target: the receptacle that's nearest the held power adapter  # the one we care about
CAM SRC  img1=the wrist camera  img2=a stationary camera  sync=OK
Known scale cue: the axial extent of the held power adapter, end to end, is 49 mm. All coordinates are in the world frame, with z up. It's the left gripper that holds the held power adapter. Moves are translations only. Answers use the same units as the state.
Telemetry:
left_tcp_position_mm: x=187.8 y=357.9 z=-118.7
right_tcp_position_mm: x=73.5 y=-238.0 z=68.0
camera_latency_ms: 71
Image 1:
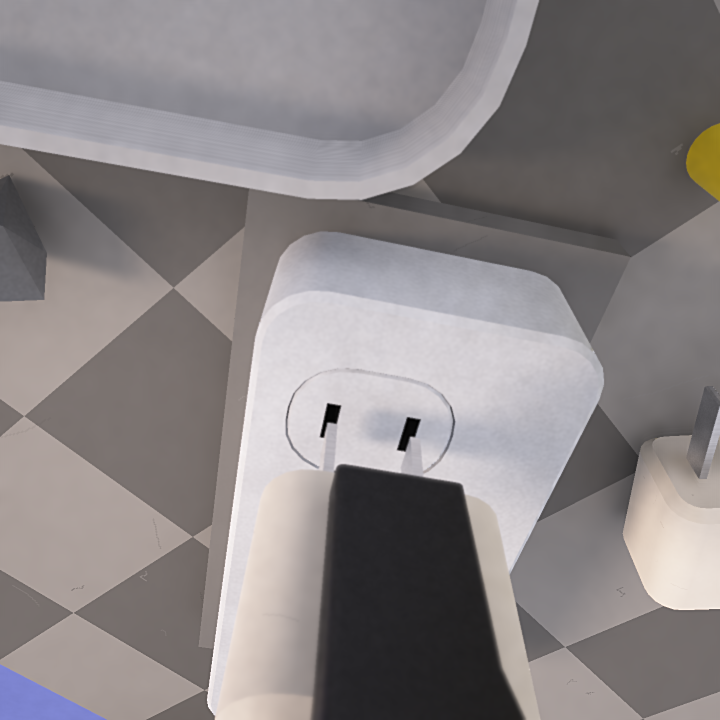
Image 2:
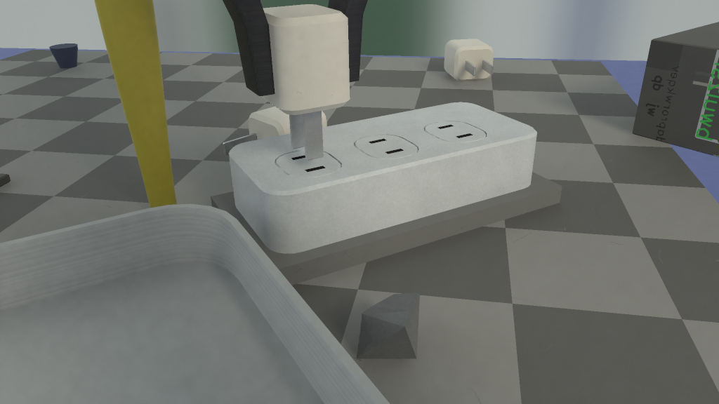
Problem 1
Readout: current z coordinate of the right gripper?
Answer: 68.0
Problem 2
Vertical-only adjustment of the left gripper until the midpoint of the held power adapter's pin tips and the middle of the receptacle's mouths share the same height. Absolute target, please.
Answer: x=187.8 y=357.9 z=-122.6
